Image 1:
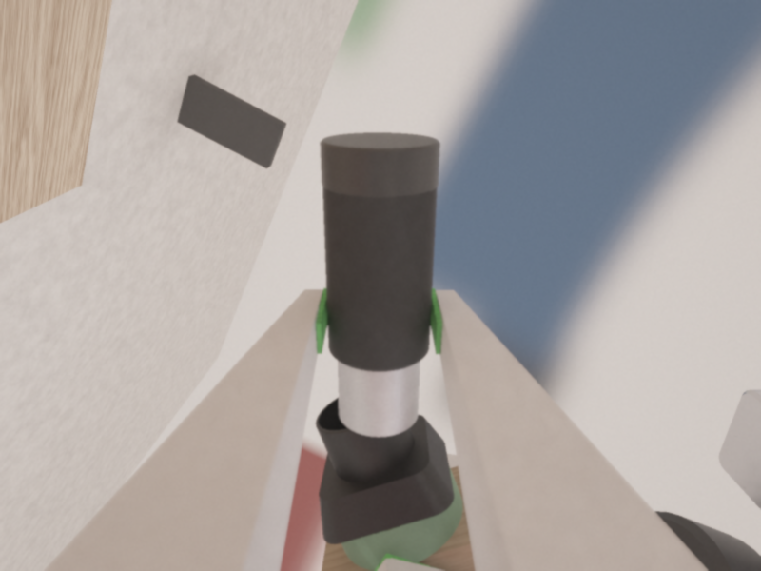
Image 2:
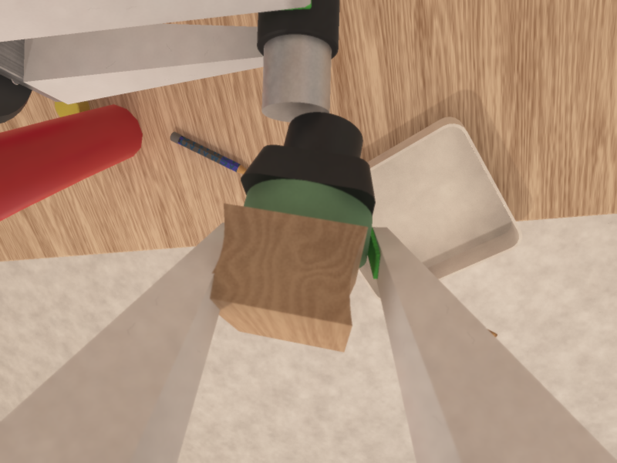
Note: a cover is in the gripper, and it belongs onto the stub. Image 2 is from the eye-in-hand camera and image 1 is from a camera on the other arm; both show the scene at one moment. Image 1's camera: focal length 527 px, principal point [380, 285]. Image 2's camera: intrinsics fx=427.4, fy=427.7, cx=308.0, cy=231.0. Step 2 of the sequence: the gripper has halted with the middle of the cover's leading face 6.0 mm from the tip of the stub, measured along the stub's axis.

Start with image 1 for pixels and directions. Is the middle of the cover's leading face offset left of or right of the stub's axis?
left
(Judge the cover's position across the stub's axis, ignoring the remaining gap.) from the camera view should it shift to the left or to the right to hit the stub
to the right
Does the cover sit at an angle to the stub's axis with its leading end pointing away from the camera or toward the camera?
away
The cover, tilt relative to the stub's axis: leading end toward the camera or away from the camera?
away
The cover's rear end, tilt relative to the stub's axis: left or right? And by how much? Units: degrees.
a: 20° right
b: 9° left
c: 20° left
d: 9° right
a
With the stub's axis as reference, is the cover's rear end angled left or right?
right
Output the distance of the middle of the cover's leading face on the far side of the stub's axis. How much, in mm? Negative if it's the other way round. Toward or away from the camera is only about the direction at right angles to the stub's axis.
10.4
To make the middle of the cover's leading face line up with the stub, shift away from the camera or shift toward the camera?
toward
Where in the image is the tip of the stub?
[378, 410]
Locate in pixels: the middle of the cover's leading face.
[355, 406]
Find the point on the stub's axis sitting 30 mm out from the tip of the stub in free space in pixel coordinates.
[378, 488]
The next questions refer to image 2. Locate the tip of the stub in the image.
[295, 113]
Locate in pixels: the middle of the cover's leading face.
[325, 136]
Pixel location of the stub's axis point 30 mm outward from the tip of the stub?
[293, 199]
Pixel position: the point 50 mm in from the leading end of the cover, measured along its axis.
[297, 265]
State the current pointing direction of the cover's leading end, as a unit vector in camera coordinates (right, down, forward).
[0.20, -0.91, 0.36]
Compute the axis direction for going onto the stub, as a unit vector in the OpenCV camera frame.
[0.03, -1.00, 0.03]
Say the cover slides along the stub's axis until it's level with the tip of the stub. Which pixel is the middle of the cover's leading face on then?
[325, 119]
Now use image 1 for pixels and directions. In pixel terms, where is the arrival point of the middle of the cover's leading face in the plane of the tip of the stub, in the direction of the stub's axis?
[355, 390]
